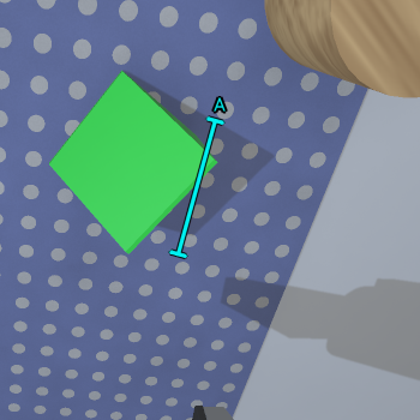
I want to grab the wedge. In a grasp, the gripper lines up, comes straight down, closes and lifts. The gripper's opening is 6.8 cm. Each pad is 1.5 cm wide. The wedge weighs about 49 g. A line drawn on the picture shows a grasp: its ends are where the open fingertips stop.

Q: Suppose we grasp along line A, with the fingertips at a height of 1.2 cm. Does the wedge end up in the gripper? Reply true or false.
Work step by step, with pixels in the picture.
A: Open fingertips: (178, 254) and (215, 120)
Way in: clear.
The fingers overlap it by 2.8 cm from their tips.
They meet a corner or a slope.
That's too steep for friction to hold.
Answer: false
